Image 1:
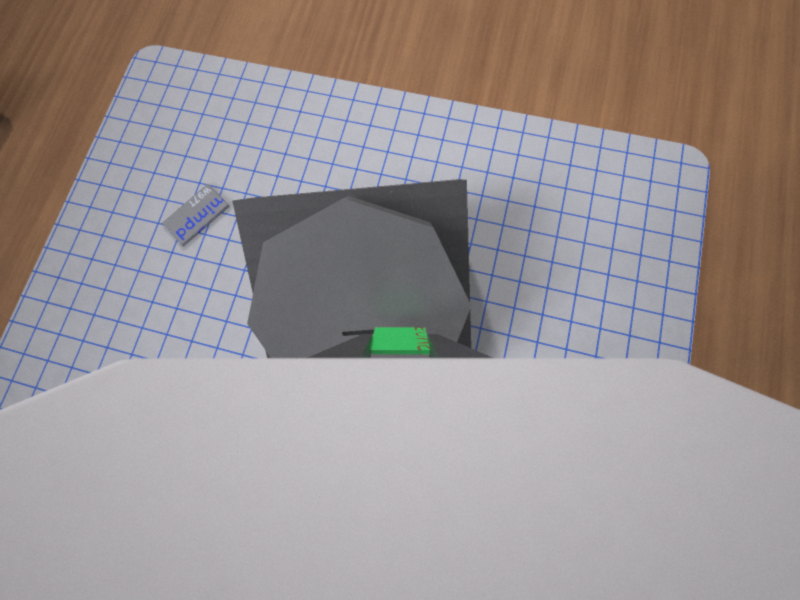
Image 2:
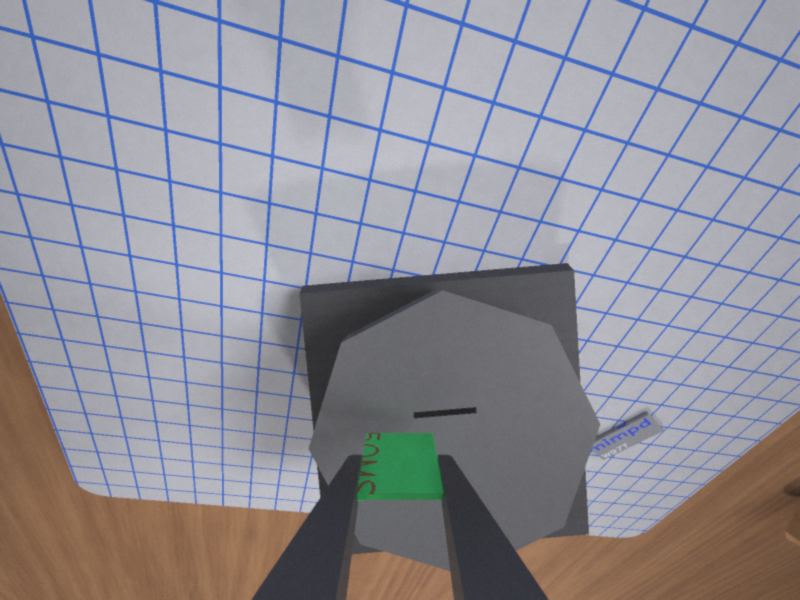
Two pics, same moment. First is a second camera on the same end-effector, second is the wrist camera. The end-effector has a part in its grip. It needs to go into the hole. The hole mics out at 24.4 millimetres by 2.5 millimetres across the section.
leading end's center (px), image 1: x=400, y=329
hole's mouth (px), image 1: x=365, y=332
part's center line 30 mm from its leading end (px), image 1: x=399, y=350
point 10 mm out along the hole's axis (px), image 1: x=364, y=340
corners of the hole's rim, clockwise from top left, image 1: x=341, y=331, x=389, y=328, x=390, y=332, x=342, y=336
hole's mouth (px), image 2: x=445, y=412
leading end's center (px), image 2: x=399, y=435
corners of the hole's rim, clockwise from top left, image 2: x=413, y=412, x=476, y=406, x=476, y=413, x=413, y=418
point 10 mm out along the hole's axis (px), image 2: x=448, y=422
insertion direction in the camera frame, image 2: [0.00, -0.06, 1.00]
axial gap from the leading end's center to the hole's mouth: 8.5 mm
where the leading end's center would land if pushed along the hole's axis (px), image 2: x=399, y=425
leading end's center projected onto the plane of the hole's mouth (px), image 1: x=400, y=322
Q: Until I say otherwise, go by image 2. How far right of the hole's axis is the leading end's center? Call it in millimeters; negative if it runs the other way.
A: -18.1
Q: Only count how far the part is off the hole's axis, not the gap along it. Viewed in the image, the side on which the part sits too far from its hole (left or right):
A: Left
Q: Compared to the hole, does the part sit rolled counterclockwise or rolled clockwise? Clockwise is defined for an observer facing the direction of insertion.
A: clockwise
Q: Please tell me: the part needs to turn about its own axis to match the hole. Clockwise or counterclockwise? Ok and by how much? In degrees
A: counterclockwise, 5 degrees
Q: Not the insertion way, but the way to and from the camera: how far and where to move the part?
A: 2.2 mm closer to the camera
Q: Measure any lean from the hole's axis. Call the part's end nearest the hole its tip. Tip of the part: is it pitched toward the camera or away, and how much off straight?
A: Toward, 7°
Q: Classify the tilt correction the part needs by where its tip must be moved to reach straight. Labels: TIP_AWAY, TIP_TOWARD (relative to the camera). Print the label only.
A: TIP_AWAY
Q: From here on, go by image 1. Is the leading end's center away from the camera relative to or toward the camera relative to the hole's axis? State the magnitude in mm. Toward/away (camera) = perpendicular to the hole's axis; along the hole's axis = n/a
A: toward, 7.3 mm
